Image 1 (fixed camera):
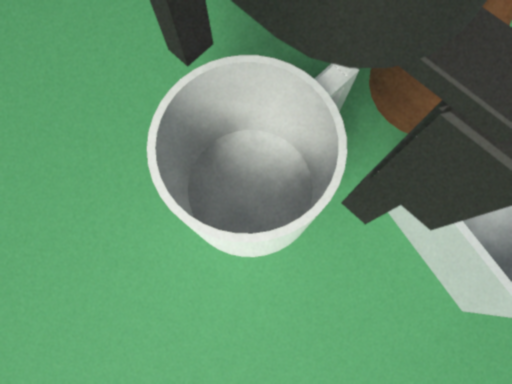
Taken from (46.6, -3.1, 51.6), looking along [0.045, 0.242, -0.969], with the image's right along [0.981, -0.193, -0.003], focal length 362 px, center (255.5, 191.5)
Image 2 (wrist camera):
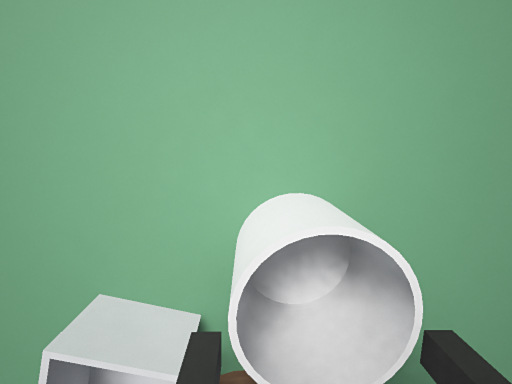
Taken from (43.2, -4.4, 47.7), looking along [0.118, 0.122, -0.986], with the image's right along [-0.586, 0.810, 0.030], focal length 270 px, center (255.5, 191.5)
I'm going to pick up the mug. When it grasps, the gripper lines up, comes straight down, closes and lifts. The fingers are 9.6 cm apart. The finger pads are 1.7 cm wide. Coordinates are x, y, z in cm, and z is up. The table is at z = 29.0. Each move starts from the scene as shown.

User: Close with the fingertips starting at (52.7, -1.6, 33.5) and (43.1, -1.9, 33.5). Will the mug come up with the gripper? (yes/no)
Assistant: no

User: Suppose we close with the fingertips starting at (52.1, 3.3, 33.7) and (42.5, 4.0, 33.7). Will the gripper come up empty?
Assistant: No

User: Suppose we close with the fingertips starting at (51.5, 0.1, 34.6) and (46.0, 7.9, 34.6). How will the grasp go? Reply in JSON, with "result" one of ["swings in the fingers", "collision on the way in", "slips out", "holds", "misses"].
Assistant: {"result": "holds"}

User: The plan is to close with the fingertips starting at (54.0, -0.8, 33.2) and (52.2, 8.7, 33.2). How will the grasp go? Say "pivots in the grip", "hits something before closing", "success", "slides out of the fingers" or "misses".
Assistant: success

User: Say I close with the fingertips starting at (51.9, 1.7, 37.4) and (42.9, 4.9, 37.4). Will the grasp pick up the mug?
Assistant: No.

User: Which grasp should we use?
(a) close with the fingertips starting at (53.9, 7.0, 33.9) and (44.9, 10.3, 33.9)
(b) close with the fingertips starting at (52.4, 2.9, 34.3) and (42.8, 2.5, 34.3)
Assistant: (b)

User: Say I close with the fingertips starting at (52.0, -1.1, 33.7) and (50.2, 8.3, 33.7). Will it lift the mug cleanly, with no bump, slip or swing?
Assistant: Yes.

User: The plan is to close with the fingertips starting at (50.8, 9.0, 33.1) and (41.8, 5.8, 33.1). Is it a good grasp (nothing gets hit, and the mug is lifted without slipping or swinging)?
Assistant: No.

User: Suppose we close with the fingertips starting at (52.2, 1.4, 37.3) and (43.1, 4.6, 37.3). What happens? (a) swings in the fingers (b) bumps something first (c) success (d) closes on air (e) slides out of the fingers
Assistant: d

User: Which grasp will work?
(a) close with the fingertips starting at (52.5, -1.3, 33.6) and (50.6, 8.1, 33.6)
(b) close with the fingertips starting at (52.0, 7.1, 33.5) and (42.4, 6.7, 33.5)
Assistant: (a)
